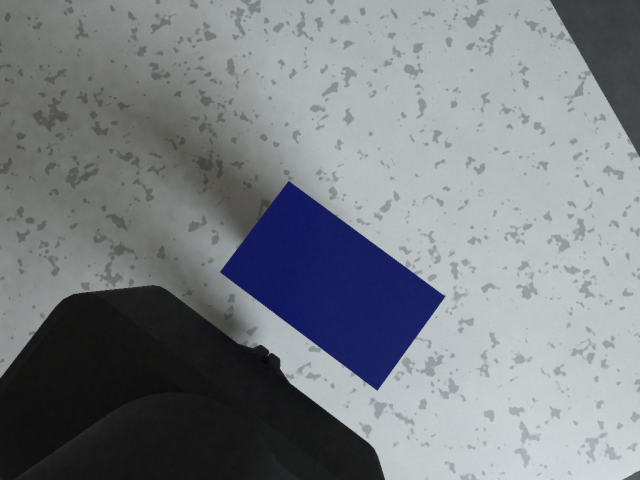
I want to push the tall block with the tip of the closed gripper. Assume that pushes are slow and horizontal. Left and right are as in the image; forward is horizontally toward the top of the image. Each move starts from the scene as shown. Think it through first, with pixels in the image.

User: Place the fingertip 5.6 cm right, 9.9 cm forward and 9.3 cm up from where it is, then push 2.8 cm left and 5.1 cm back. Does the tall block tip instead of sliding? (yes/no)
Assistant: Center of mass: [328, 279]
Path: [390, 125] to [304, 282]
The push is 10.9 cm up, and the edge of the base is 2.0 cm past the center of mass.
Tipping takes table friction over about 0.2, and most tables have more.
Answer: yes

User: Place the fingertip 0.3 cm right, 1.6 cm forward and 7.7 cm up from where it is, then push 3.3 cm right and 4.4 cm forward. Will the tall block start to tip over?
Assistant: Center of mass: [328, 279]
Path: [234, 373] to [327, 248]
The push is 9.3 cm up, and the edge of the base is 1.8 cm past the center of mass.
Tipping takes table friction over about 0.2, and most tables have more.
Answer: Yes

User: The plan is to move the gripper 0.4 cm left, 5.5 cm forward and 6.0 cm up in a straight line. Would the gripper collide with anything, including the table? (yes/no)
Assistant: Path of the gripper's tip: [257, 369] to [227, 262]
Height above the table: 1.5 cm to 7.6 cm
After 5.8 cm, a finger hits the tall block at [272, 311].
Answer: yes
